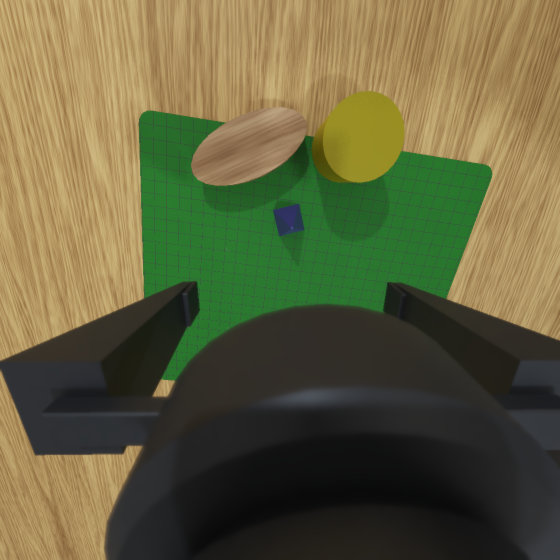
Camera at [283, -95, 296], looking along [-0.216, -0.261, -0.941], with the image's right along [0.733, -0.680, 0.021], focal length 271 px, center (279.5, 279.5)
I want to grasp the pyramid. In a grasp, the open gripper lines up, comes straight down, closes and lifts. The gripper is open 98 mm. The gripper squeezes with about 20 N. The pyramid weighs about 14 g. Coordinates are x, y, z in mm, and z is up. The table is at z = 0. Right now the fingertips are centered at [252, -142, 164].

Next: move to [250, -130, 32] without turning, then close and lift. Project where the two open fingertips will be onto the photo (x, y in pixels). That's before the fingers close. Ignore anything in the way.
[223, 235] and [324, 236]

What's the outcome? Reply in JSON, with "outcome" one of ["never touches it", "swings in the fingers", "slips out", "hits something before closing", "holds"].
{"outcome": "holds"}
